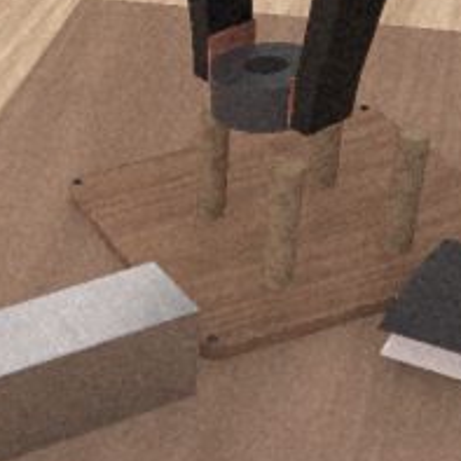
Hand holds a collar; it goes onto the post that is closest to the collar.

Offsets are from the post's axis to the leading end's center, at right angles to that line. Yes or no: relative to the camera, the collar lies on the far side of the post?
No

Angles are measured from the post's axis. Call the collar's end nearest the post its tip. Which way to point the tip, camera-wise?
Away from the camera.

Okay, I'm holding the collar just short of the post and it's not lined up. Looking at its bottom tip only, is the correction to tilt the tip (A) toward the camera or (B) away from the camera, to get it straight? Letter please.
B

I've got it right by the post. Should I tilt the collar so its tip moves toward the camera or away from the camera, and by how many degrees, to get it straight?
Tip away from the camera, 2°

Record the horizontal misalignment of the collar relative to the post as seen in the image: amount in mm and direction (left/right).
9.6 mm left

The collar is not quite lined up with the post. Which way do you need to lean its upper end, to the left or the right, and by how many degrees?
To the right, 5°

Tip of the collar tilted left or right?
Right
